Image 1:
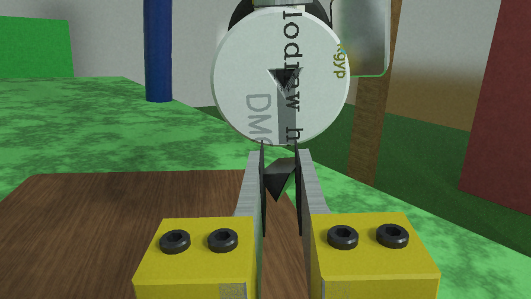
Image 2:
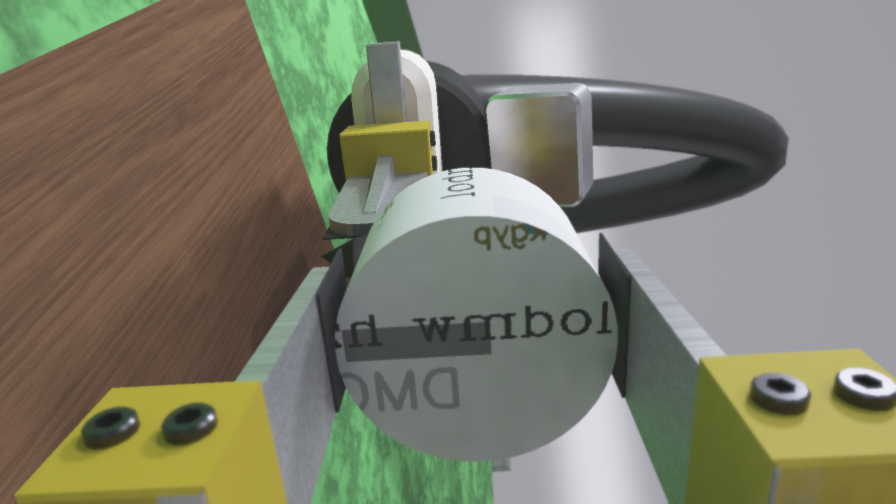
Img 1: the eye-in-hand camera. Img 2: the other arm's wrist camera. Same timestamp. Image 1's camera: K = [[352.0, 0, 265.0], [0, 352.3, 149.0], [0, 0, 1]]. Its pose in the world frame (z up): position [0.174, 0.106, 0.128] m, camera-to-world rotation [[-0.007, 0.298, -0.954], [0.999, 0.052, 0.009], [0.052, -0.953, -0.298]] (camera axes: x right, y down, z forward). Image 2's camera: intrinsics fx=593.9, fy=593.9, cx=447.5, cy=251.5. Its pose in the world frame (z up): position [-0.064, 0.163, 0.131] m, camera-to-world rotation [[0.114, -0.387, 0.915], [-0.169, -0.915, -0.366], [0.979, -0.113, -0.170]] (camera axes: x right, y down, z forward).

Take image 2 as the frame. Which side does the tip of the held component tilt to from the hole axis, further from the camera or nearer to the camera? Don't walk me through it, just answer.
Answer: Nearer

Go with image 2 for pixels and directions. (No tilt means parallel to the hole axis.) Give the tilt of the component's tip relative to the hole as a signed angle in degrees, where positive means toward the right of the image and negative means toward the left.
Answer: -18°

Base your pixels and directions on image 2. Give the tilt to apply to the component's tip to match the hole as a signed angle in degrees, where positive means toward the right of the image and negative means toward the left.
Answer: +18°

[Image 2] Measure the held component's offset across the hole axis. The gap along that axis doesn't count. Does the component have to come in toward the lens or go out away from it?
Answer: in

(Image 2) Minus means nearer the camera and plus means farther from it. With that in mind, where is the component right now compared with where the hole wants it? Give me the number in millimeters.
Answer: +6.2 mm

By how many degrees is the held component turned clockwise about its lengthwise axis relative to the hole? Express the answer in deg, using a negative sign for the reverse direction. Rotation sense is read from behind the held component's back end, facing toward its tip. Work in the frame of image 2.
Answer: -5

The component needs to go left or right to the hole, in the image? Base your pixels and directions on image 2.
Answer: Right

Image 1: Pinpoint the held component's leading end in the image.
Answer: [292, 164]

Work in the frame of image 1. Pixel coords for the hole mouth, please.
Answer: [285, 78]

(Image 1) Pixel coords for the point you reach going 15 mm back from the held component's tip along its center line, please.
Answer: [284, 173]

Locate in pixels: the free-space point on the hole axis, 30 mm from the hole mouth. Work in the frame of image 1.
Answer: [289, 103]

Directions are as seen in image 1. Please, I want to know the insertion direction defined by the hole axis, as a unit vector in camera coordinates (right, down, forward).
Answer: [0.01, -0.40, 0.92]

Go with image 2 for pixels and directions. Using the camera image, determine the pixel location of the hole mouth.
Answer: [477, 265]

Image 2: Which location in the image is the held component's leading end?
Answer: [341, 258]

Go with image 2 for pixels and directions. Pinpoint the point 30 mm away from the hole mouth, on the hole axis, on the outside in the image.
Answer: [473, 220]

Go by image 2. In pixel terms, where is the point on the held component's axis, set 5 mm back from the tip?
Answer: [351, 255]

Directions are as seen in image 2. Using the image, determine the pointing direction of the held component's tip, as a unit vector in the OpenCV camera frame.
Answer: [-0.29, 0.15, -0.95]

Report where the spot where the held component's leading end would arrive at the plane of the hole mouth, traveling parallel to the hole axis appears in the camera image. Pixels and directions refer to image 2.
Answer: [338, 265]

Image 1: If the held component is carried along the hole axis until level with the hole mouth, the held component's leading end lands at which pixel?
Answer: [292, 160]
